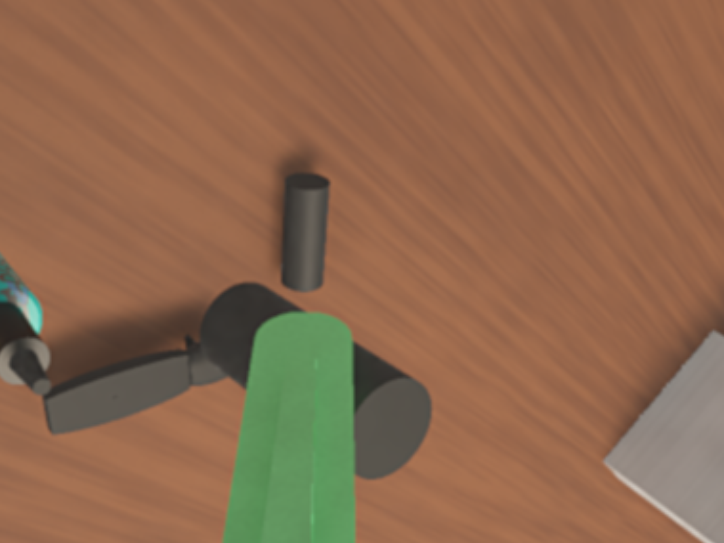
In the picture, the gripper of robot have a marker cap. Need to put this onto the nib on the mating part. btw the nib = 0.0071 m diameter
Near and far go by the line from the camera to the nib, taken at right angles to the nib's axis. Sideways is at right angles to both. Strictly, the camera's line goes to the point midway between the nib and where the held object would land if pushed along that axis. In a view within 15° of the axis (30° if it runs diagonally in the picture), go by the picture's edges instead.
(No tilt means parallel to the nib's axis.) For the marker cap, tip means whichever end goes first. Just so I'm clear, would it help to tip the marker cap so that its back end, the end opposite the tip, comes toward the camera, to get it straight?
No

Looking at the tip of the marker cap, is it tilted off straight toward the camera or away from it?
Away

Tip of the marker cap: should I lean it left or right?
Right.

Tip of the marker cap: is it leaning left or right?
Left.

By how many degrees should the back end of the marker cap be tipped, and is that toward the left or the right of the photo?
5°, toward the left.

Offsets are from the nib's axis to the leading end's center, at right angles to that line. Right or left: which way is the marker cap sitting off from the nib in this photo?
right
